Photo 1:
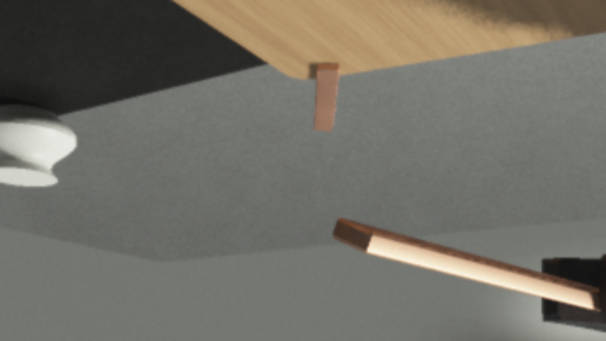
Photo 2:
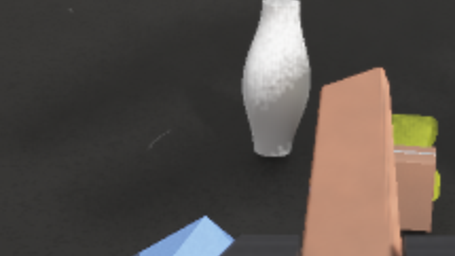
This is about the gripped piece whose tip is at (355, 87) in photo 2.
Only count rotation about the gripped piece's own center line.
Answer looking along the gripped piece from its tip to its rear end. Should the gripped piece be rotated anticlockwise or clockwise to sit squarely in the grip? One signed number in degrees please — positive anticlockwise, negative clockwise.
20.8
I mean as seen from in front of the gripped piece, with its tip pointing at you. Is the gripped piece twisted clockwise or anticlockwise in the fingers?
clockwise
